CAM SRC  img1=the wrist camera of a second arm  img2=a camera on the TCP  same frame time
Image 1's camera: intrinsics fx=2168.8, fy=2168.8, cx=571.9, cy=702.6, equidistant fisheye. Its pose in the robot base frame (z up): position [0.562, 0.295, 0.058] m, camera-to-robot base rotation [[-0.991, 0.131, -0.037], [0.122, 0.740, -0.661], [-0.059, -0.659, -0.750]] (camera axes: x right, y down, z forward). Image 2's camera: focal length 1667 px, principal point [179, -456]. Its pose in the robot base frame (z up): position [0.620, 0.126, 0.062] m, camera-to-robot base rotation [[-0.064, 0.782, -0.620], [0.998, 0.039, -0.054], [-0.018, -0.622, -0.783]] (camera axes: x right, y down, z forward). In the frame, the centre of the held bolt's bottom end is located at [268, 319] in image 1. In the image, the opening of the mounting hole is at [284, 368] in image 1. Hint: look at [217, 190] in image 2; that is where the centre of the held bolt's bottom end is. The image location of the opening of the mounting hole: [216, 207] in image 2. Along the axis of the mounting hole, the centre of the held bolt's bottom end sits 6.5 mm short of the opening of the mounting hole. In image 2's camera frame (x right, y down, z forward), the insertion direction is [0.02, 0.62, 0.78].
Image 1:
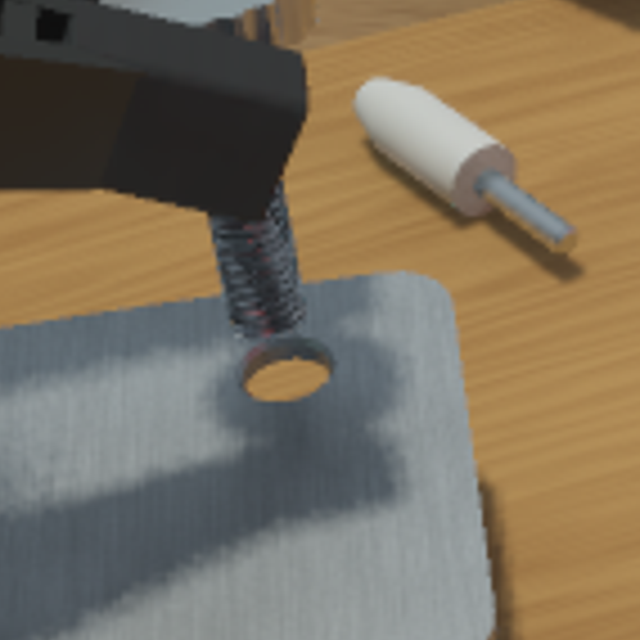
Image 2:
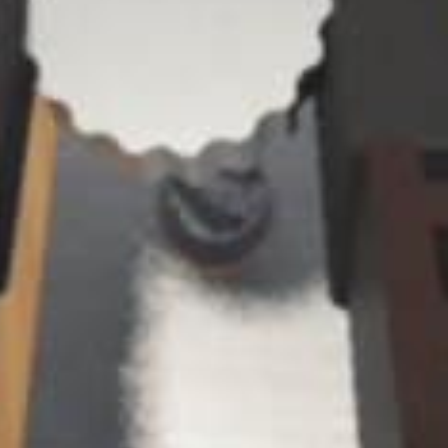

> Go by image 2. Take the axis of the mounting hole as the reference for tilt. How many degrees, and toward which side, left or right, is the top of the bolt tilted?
4 degrees, left

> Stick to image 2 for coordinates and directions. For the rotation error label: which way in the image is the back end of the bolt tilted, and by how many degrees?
Left, 4°

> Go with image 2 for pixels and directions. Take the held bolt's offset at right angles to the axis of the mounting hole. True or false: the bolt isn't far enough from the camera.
True

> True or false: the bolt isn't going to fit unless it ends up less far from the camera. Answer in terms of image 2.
False

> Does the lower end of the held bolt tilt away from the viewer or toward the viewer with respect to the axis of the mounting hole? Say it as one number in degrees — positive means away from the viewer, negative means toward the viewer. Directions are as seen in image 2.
0
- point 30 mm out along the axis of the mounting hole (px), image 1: [238, 121]
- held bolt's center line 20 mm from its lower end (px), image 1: [234, 146]
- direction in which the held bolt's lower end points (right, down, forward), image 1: [0.08, 0.71, 0.70]
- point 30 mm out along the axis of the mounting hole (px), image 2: [216, 71]
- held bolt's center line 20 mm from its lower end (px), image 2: [196, 100]
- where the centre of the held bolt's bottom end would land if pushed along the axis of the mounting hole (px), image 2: [217, 216]
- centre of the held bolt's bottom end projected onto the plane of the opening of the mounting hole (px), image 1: [278, 369]

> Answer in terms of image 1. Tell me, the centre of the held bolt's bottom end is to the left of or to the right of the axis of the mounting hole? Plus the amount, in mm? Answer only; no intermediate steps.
left, 0.7 mm

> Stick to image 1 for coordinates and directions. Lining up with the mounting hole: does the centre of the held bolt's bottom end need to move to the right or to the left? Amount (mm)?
right, 0.7 mm

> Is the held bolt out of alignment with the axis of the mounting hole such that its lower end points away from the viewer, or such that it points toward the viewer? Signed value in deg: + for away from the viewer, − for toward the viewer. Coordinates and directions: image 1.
-4
